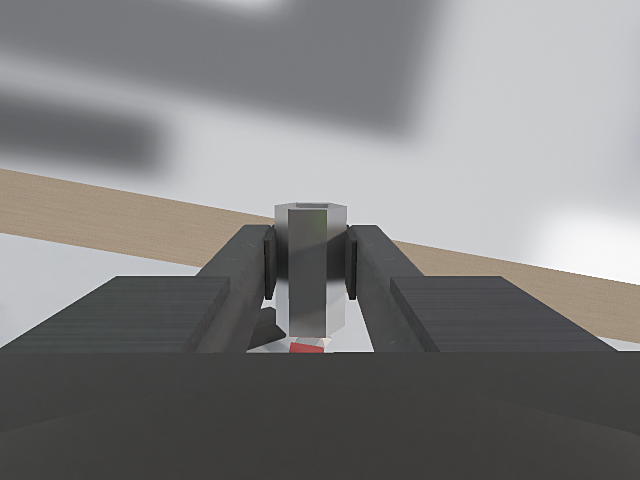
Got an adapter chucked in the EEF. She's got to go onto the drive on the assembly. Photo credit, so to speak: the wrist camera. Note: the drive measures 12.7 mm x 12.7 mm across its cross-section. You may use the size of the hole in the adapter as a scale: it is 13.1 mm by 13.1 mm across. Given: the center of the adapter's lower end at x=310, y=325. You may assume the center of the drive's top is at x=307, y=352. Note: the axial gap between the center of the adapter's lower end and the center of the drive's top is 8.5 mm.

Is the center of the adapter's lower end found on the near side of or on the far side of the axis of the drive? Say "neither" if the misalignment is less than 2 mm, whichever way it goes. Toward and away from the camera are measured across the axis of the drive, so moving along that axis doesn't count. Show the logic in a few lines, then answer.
Lower end at x=310, y=325, drive at x=307, y=352
Gap along the axis ≈ 8.5 mm
Pushed straight on, it lands at x=306, y=346
Its miss has a component of 5.4 px to the far side
Scale that way ≈ 1.22 px/mm
Offset = 5.4 / 1.22 = 4.4 mm
Answer: far side
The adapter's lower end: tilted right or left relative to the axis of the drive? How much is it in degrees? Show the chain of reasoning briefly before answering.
Lower end at x=310, y=325
30 mm back along its center line: x=310, y=246
If it were straight, that would be at x=325, y=248
The difference has a component of 15.1 px left
At about 2.8 px/mm, that's 15.1 / 2.8 = 5.4 mm
Its top leans asin(5.4 / 30) = 10° that way, so its lower end points right
Answer: right, 10°
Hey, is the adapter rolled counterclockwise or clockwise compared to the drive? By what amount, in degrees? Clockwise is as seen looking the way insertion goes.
clockwise, 5°
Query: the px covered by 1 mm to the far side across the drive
1.3
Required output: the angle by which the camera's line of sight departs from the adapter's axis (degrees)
68°
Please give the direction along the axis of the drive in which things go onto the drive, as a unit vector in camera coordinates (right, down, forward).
[-0.19, 0.96, 0.21]
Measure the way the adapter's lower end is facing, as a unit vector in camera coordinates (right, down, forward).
[-0.01, 0.98, 0.19]
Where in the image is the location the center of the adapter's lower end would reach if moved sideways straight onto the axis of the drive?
x=311, y=330
